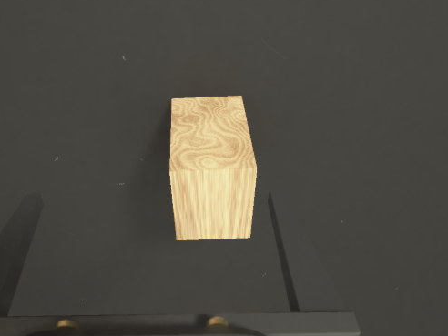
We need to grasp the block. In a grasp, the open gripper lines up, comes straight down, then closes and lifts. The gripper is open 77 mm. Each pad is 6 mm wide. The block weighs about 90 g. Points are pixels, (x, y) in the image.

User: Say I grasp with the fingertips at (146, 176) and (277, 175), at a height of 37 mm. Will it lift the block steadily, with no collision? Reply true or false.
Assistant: true
